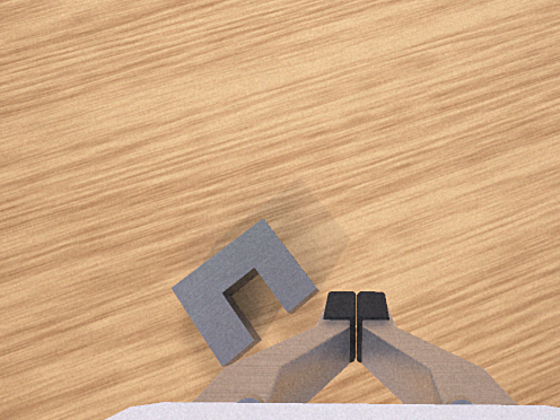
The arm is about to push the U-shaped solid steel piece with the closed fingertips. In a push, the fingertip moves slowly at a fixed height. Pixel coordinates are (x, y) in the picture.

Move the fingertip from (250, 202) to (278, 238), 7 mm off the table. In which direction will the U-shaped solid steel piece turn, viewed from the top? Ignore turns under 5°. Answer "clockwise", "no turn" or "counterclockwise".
clockwise
